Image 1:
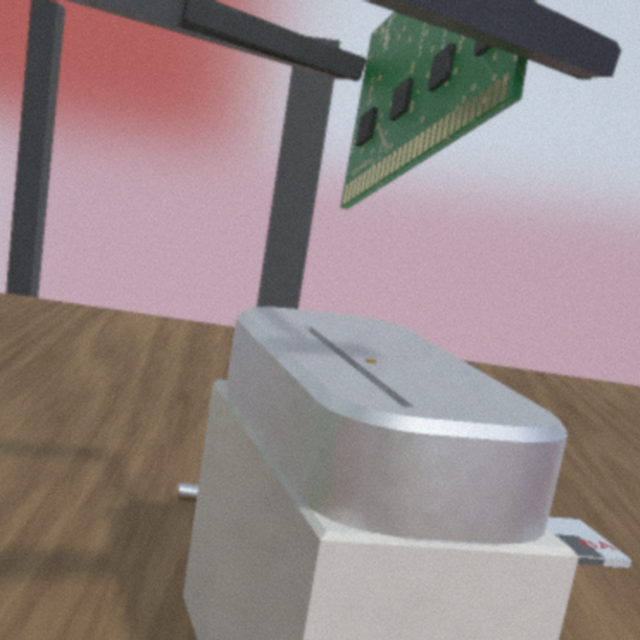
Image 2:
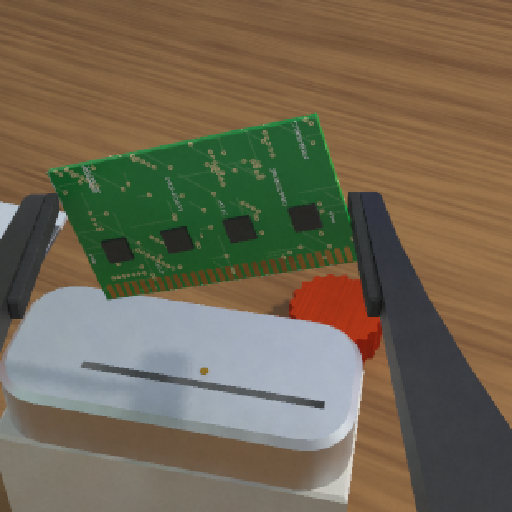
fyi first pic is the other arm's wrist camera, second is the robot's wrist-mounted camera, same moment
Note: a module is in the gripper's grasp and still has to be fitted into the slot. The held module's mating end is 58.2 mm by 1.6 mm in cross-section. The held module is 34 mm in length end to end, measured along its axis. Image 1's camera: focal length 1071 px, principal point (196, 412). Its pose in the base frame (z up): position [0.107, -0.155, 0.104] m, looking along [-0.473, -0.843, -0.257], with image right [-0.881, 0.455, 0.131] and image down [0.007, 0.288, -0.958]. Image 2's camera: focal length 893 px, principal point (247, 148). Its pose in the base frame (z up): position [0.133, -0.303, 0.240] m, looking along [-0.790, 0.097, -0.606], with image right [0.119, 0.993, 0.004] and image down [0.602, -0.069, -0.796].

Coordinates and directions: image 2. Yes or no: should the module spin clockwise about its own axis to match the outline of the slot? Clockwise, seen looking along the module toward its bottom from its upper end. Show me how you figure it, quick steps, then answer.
Across its bottom, its midline runs from (112, 297) to (358, 259)
Matched to the slot, that would run from (113, 294) to (357, 263)
So it's rolled about 2° counterclockwise
So: Yes

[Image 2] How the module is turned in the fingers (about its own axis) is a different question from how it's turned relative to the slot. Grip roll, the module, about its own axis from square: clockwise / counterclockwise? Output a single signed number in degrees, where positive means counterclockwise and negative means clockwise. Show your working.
Across its bottom, its midline runs from (112, 297) to (358, 259)
Square in the fingers, that would run from (106, 312) to (357, 244)
So it's rolled about 11° clockwise
So: -11

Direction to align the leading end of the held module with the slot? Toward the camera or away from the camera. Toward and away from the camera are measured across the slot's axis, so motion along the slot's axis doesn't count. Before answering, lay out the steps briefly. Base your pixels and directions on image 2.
Image 2: bottom at (229, 279), slot at (200, 384)
Image 1: bottom at (415, 163), slot at (349, 360)
Let g be the gap along the axis, d the offset away from image 2's camera, and s the offset to the right in image 2
s ≈ 7.1 mm
In image 2 it looks 21.2 mm out along the axis: 0.62 g + 0.79 d - 0.02 s = 21.2
In image 1 it looks 31.7 mm out along the axis: 0.98 g + 0.1 d - 0.16 s = 31.7
Solving: g = 33.4 mm, d = 0.8 mm
So: Toward

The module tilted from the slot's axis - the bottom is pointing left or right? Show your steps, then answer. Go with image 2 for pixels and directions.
Bottom at (229, 279)
30 mm back along its center line: (181, 160)
If it were straight, that would be at (228, 169)
The difference has a component of 46.3 px left
At about 5.1 px/mm, that's 46.3 / 5.1 = 9.1 mm
Its upper end leans asin(9.1 / 30) = 18° that way, so its bottom points right
So: Right

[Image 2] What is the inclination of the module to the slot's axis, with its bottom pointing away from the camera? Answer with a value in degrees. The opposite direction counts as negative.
-12

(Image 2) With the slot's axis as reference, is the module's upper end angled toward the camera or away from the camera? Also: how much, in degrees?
Away, 12 degrees

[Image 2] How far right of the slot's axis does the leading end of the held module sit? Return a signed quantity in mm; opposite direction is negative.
7.1

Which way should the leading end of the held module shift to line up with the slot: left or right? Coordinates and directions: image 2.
Left
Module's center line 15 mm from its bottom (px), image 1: (430, 72)
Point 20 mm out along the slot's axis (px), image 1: (369, 241)
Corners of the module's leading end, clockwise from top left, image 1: (341, 207), (506, 99), (517, 103), (349, 209)
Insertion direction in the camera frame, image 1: [-0.13, 0.96, 0.26]
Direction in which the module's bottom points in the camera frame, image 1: [-0.18, 0.98, -0.11]
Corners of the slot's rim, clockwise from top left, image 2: (85, 361), (323, 401), (321, 408), (82, 367)
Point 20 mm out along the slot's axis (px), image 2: (197, 326)
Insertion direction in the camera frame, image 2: [0.00, 0.80, 0.61]
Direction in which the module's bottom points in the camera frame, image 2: [0.31, 0.85, 0.42]
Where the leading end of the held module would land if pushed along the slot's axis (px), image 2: (230, 379)
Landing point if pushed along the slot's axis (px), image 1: (377, 371)
